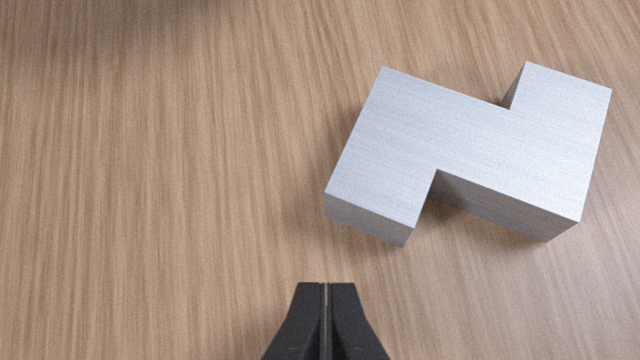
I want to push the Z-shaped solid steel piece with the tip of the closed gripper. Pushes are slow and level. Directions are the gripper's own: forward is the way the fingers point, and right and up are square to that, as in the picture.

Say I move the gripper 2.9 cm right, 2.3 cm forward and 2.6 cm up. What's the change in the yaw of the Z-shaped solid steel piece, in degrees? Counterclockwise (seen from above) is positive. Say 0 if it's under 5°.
0
